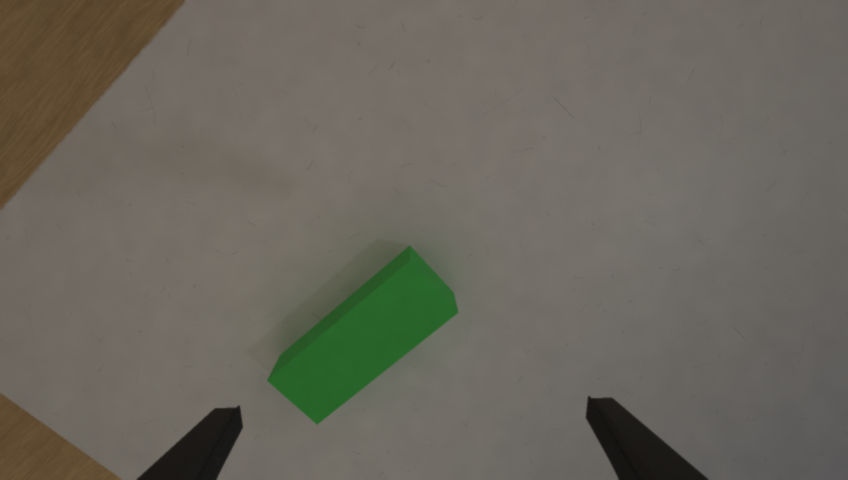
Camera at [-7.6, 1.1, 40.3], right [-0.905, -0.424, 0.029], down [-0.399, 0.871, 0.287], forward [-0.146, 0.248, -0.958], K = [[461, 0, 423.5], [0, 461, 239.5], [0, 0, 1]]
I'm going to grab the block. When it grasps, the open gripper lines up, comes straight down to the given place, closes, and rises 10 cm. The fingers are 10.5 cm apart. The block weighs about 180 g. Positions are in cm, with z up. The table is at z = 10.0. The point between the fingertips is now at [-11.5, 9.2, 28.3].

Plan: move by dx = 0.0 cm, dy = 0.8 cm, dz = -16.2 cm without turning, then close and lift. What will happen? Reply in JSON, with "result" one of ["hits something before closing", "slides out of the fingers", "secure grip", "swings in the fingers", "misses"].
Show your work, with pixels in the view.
Open fingertips: [325, 260] and [488, 257]
Their height above the table: 2.1 cm
Way in: clear.
The fingers overlap it by 1.1 cm from their tips.
They meet a corner or a slope.
That's too steep for friction to hold.
Answer: {"result": "slides out of the fingers"}

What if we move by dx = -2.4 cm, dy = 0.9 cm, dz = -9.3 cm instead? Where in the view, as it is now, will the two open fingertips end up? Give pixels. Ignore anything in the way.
[345, 326] and [550, 321]

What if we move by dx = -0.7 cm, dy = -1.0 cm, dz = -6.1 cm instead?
[316, 309] and [560, 304]

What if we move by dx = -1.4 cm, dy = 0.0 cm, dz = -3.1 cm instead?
[308, 374] and [588, 367]
